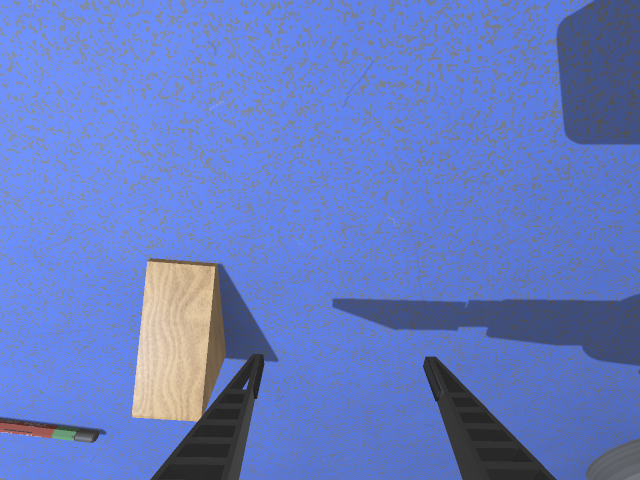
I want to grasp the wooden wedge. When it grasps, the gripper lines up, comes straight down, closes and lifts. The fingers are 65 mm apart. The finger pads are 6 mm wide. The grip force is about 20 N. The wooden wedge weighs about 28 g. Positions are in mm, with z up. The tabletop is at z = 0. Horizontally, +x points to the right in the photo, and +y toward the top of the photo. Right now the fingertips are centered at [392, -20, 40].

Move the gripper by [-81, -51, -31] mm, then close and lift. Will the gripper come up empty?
Yes.

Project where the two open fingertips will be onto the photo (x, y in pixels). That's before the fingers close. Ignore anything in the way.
[144, 373] and [254, 375]

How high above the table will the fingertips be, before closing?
9 mm
